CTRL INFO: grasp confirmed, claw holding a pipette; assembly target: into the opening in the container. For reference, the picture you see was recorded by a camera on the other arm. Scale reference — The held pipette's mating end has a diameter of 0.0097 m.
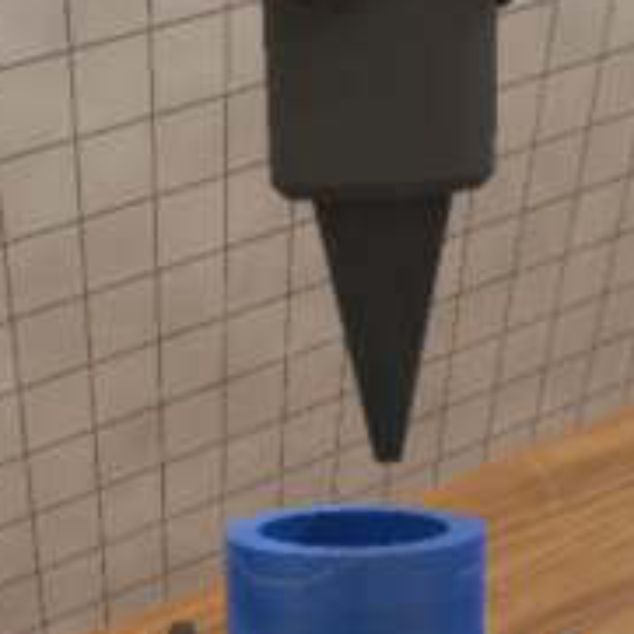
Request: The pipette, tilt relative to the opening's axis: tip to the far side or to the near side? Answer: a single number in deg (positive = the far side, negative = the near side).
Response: 3
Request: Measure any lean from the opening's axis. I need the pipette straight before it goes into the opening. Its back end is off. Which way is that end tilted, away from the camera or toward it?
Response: Toward the camera.
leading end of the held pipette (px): (387, 460)
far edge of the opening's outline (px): (353, 510)
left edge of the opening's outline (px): (257, 528)
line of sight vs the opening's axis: 79 degrees
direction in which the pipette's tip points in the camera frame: [0.06, 0.94, 0.34]
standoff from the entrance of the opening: 0.0042 m
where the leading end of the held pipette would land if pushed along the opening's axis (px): (387, 518)
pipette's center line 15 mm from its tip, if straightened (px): (388, 242)
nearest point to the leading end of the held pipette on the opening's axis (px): (352, 468)
